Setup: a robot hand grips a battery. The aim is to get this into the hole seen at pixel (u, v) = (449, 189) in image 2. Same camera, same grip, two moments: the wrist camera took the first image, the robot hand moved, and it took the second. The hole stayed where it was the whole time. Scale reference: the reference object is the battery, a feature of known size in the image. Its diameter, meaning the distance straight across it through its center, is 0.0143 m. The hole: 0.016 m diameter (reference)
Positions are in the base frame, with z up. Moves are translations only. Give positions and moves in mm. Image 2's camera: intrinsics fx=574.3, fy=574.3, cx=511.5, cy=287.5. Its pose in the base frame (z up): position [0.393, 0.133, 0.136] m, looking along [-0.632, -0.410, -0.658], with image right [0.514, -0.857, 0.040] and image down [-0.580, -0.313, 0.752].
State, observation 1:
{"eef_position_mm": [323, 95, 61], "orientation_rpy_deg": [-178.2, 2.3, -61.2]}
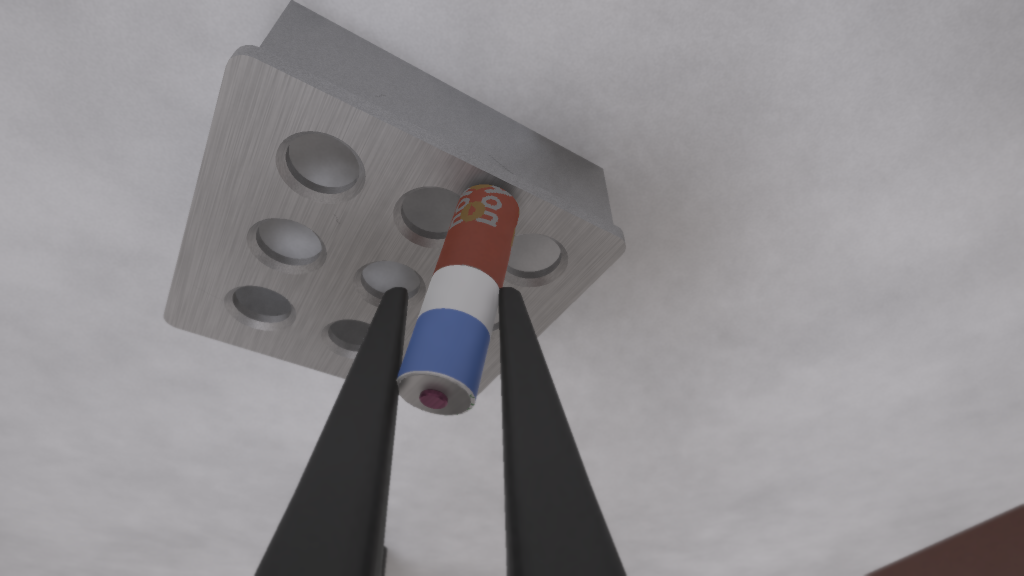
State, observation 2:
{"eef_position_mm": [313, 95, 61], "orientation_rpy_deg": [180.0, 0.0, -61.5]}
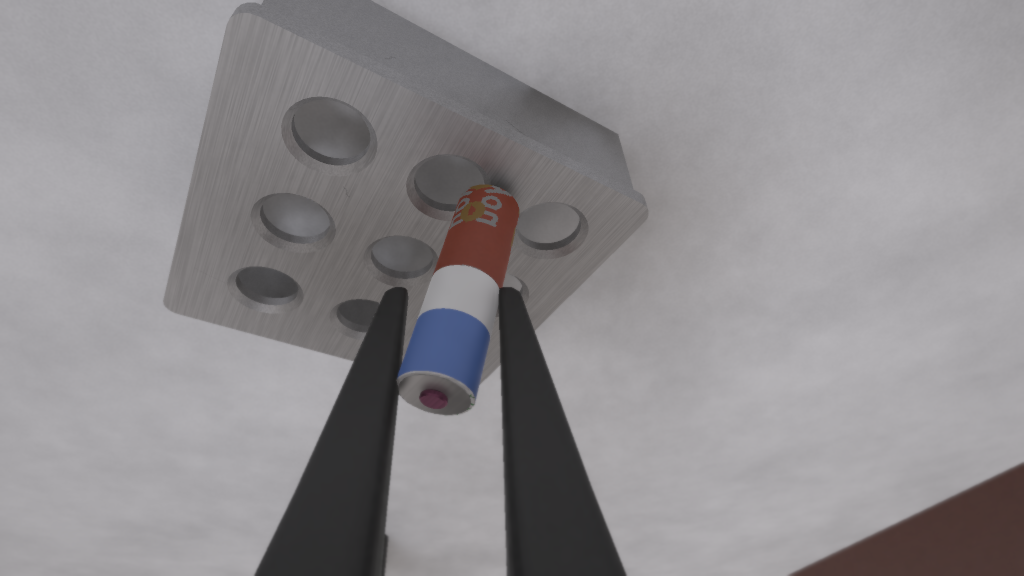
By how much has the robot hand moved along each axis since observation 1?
[-10, 0, 0]

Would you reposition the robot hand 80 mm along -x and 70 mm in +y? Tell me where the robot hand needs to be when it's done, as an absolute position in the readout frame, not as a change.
[233, 165, 61]

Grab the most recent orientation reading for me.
[180.0, 0.0, -61.5]
